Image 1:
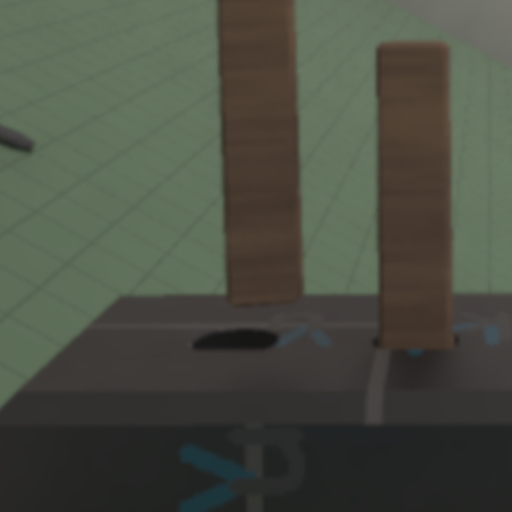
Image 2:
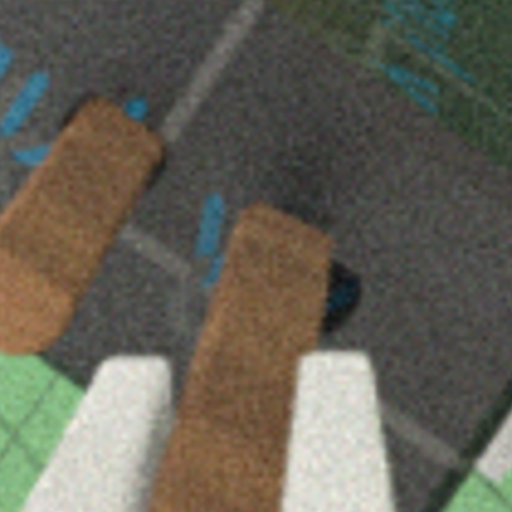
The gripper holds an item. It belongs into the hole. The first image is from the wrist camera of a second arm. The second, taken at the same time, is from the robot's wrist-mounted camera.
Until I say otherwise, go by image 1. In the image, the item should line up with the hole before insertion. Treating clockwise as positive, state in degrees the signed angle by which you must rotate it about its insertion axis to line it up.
+8°

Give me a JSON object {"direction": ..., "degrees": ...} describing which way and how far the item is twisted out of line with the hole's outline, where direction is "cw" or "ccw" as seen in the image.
{"direction": "ccw", "degrees": 8}

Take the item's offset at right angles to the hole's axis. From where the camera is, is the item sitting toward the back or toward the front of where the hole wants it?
front

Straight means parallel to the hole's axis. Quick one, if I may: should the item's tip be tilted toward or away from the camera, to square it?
Toward

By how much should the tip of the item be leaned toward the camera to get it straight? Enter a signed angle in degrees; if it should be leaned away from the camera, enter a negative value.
4°

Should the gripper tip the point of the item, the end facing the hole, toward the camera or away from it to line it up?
Toward the camera

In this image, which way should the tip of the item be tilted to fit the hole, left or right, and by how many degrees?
Left, 2 degrees

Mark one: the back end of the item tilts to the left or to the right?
left

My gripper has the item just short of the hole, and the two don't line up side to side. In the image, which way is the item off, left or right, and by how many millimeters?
Right, 3 mm

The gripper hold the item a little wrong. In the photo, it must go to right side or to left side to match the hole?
Left side
